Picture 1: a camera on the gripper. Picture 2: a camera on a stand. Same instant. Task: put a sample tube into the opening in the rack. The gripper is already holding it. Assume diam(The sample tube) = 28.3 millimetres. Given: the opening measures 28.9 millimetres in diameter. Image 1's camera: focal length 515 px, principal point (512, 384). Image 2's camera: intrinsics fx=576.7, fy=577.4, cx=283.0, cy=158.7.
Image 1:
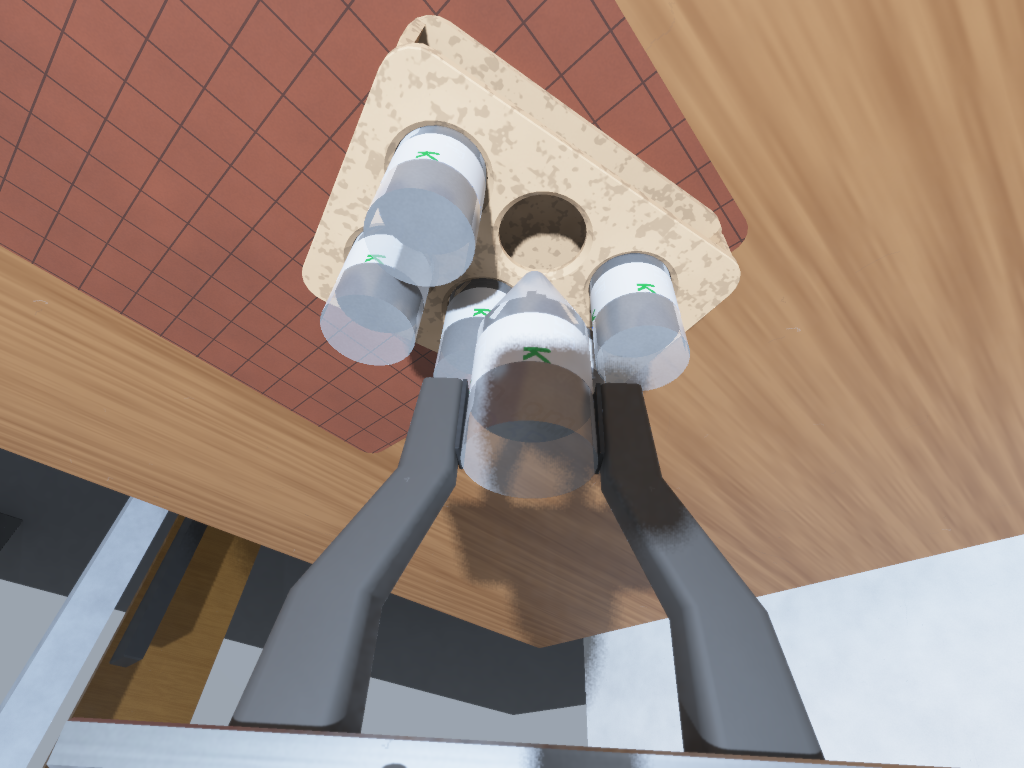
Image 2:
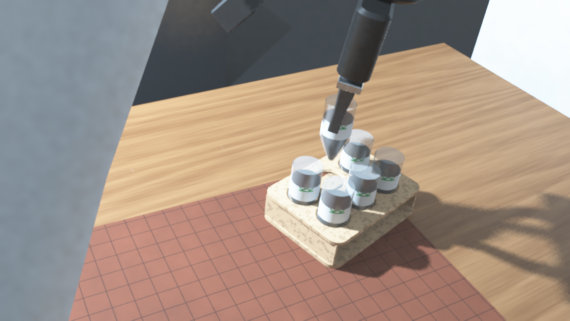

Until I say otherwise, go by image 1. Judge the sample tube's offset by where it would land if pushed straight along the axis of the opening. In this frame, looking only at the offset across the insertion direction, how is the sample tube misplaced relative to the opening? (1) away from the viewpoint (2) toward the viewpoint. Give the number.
2
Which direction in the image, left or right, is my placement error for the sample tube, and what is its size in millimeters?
Left, 2 mm
